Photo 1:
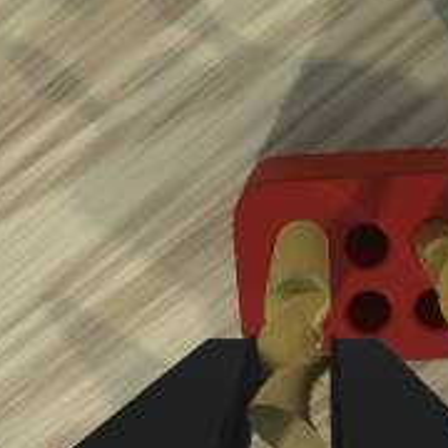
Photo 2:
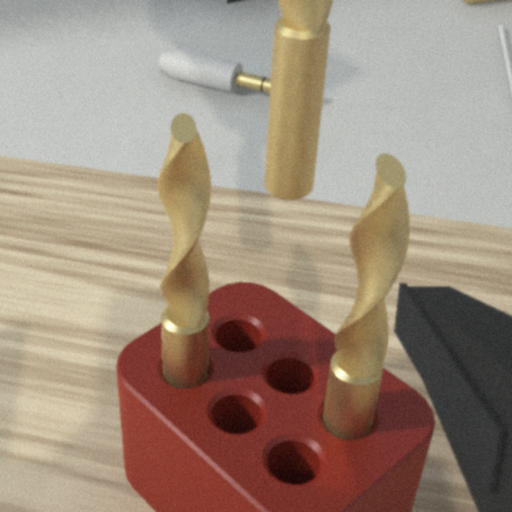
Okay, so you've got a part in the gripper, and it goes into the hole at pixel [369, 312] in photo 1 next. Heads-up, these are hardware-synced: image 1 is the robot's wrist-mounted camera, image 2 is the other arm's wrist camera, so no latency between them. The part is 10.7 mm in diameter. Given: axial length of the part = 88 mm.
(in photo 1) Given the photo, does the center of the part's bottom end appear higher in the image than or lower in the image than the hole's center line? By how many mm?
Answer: 27.5 mm higher
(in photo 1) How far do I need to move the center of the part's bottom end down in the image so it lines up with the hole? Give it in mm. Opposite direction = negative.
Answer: 27.5
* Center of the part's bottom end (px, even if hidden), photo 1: [302, 244]
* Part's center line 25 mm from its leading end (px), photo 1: [299, 278]
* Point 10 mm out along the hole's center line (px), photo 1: [371, 325]
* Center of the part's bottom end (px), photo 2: [288, 188]
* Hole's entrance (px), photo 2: [236, 410]
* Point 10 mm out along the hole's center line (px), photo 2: [238, 380]
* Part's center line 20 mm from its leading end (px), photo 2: [295, 109]
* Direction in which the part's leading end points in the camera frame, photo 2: [0.03, 0.77, 0.64]
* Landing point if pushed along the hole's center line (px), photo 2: [277, 316]
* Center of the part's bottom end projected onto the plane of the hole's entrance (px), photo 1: [305, 206]
